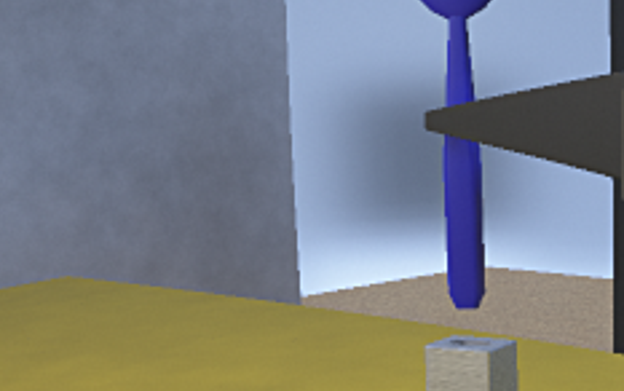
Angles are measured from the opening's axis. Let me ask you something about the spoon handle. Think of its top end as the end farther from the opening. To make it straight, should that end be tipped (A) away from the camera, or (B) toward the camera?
A
